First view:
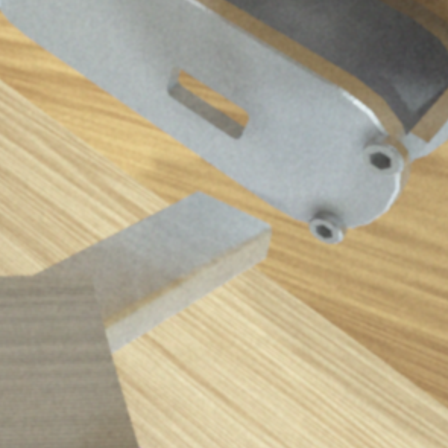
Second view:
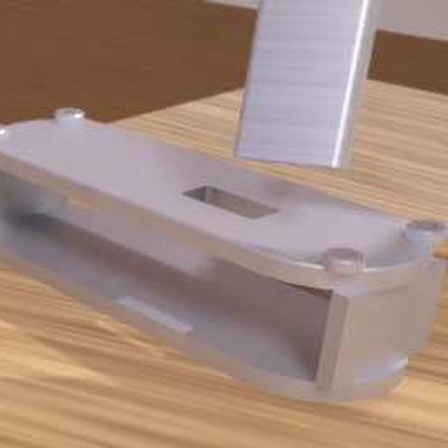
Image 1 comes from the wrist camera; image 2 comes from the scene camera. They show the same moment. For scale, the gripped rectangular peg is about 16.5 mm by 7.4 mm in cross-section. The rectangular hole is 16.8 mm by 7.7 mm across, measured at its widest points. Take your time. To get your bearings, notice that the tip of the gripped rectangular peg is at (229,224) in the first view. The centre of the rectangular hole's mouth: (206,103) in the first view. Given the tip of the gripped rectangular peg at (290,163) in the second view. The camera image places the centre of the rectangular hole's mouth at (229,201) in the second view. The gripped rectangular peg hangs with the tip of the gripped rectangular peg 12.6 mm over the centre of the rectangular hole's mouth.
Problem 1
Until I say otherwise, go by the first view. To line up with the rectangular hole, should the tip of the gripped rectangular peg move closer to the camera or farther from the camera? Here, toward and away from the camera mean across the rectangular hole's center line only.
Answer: closer

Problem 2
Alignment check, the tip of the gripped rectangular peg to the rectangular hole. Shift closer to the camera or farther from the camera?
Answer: closer

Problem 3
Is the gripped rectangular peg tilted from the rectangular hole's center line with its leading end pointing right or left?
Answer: right

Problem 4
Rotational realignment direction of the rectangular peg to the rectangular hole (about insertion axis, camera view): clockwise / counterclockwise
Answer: clockwise

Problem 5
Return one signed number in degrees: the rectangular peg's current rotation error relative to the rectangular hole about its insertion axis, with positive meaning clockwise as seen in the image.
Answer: -21

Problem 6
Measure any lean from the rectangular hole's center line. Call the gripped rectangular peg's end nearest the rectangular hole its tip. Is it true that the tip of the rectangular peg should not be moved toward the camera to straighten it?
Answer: No

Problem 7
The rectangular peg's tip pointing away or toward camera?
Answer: away
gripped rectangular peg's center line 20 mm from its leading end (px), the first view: (150,268)
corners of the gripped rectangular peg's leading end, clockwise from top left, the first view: (195,189), (273,225), (265,261), (190,223)
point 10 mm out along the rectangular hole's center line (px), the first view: (171,136)
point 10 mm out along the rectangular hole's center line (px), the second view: (237,145)
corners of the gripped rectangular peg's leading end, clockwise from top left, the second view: (230,156), (339,167), (350,170), (244,159)
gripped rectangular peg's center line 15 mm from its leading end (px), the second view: (308,64)
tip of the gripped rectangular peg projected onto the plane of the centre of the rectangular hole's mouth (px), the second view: (277,239)
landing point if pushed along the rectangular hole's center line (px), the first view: (270,180)

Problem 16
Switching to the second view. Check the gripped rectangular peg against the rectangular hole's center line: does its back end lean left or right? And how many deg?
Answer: 2° right
